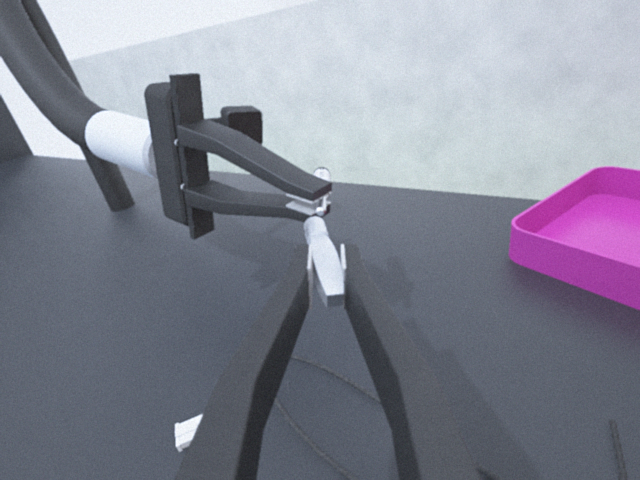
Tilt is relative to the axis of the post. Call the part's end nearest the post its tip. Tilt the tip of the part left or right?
Right
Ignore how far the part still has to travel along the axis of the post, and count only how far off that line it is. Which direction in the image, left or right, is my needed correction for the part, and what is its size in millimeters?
Right, 3.2 mm
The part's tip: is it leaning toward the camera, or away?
toward
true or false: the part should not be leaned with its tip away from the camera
false
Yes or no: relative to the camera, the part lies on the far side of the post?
Yes
